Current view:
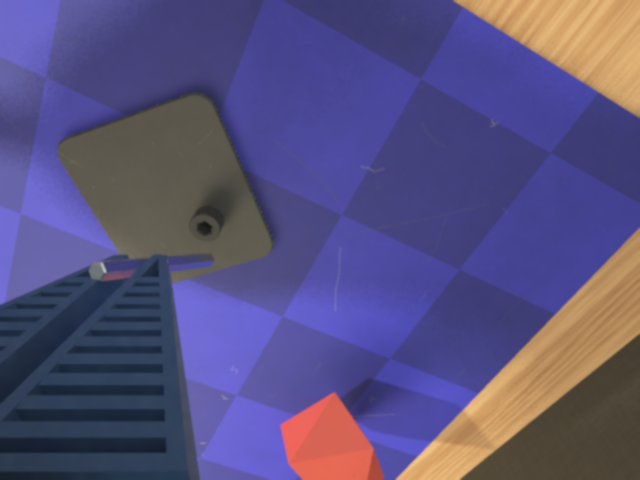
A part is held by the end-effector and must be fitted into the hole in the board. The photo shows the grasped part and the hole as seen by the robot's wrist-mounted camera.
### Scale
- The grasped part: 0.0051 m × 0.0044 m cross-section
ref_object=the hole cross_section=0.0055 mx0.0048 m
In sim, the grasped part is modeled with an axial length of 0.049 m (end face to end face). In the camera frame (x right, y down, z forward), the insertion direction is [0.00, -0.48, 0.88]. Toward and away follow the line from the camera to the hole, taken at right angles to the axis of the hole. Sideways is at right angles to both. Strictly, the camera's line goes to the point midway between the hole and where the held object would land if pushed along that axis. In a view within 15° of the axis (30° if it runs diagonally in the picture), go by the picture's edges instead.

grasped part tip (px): (208, 259)
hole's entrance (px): (204, 228)
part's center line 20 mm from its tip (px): (173, 263)
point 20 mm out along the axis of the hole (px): (189, 257)
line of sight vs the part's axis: 31°
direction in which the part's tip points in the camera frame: [0.27, -0.01, 0.96]
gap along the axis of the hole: 10 mm
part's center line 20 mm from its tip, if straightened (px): (193, 293)
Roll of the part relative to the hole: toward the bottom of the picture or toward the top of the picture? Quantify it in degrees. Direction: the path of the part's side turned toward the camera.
down, 18°
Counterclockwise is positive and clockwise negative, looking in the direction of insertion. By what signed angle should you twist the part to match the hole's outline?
+18°
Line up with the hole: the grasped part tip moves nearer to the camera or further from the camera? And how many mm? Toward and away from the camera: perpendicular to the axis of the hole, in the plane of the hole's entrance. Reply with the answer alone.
nearer, 5 mm
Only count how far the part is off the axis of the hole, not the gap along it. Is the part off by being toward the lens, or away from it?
Away from the lens, 5 mm.
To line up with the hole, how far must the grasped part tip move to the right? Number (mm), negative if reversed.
-6
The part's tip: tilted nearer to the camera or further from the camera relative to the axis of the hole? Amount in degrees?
further, 17°
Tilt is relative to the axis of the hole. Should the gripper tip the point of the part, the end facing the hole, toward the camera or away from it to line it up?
Toward the camera
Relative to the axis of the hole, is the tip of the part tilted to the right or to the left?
right
